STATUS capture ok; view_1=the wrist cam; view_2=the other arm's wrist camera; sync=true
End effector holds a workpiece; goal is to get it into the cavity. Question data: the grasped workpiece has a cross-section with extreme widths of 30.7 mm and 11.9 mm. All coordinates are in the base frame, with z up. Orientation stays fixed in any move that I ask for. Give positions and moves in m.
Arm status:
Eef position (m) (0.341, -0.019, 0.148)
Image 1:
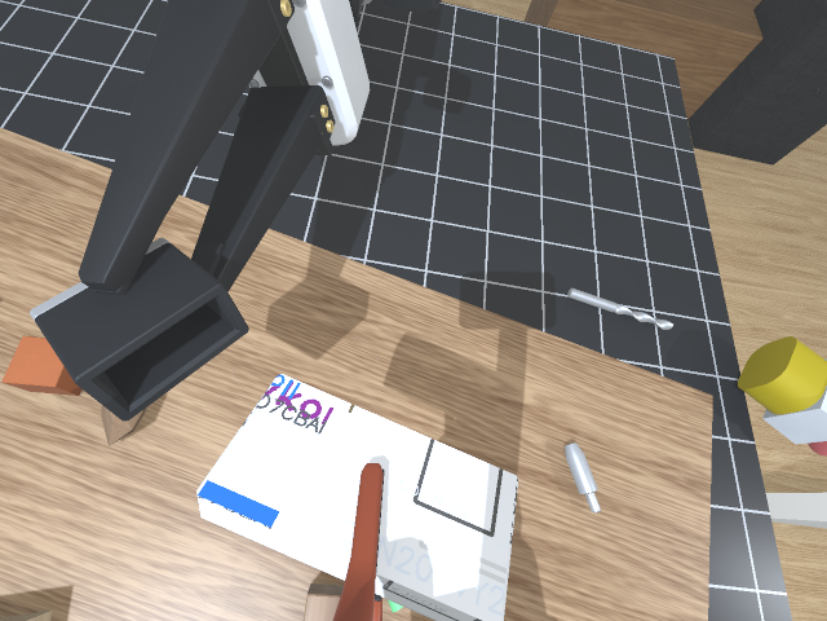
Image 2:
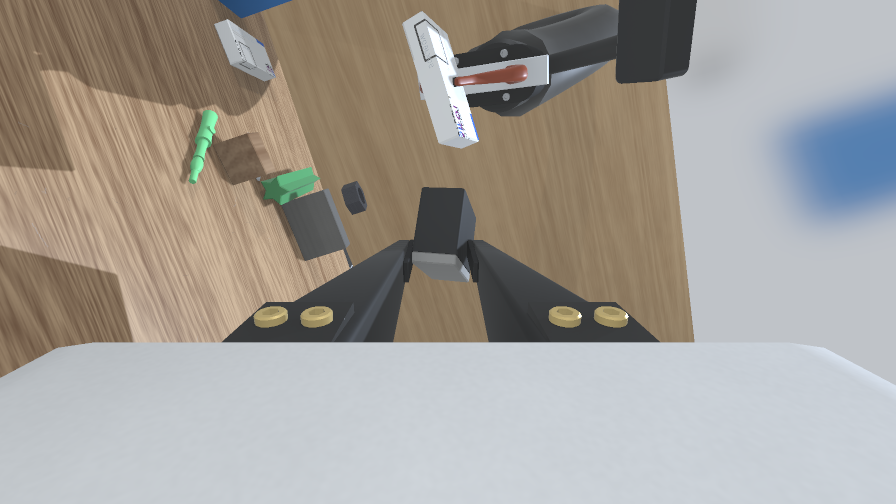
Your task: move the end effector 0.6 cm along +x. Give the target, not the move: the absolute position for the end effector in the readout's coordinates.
(0.347, -0.019, 0.148)
